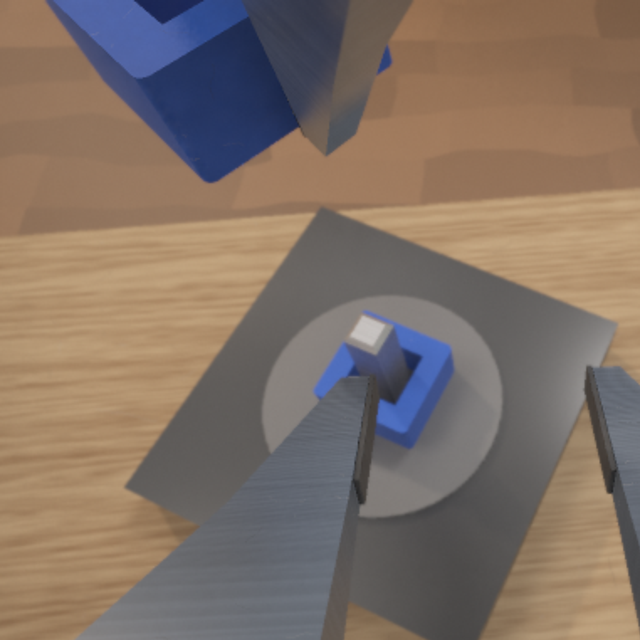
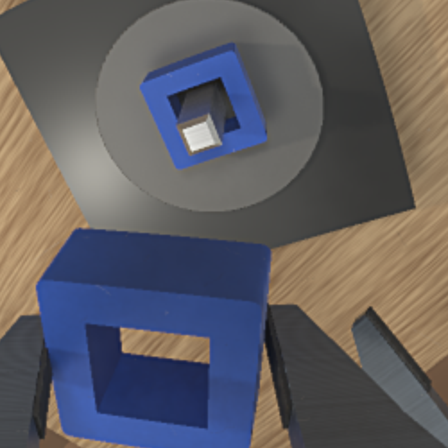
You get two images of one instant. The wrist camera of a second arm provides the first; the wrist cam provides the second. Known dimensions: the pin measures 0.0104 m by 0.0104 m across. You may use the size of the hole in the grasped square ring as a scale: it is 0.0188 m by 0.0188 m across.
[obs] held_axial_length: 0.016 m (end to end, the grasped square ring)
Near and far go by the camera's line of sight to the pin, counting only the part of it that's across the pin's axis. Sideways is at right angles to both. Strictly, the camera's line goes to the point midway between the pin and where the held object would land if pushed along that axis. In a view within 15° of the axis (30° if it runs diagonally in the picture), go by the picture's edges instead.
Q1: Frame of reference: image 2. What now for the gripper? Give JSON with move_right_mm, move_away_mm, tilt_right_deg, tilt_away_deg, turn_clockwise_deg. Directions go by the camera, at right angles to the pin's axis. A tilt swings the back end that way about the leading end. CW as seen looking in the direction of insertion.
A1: {"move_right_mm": -1.9, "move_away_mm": -2.7, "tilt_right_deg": 6, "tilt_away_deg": -2, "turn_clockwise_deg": -22}
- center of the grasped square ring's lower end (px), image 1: (246, 72)
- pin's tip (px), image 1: (367, 330)
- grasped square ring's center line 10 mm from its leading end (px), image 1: (213, 6)
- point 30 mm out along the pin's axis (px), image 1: (343, 269)
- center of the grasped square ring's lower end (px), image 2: (170, 317)
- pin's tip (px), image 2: (198, 136)
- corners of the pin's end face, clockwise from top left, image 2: (182, 129), (205, 121), (214, 143), (191, 151)
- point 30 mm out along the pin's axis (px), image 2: (190, 175)
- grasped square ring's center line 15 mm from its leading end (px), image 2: (150, 373)
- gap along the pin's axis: 8.7 cm
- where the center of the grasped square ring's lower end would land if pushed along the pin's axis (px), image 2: (203, 146)
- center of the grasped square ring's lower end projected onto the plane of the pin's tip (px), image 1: (362, 340)
